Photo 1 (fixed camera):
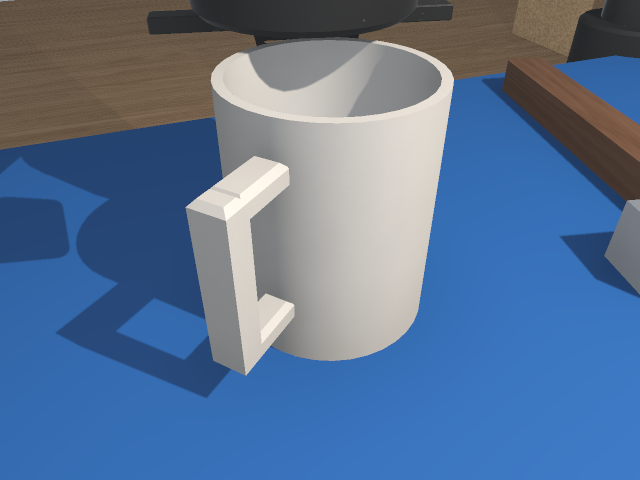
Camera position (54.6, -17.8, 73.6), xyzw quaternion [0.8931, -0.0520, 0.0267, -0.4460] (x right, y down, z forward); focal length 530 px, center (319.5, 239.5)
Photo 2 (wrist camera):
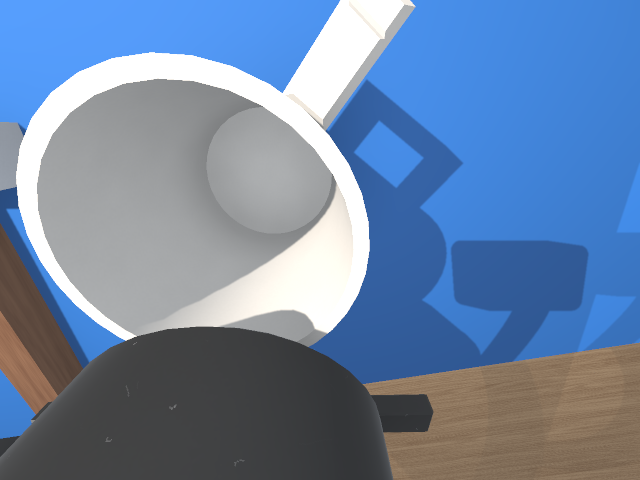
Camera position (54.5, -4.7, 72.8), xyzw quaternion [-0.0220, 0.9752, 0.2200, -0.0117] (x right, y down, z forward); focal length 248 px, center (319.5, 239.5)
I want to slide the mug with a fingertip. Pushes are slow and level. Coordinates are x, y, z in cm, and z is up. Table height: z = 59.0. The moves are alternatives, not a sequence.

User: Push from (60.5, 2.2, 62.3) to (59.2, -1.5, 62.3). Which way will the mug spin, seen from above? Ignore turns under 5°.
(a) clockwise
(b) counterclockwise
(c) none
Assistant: a

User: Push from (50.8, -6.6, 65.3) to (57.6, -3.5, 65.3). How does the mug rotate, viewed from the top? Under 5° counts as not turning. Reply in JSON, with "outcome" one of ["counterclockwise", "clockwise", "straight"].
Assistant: {"outcome": "counterclockwise"}

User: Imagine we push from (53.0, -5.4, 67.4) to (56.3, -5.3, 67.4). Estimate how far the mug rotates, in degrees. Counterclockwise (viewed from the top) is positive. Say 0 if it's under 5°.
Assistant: 14
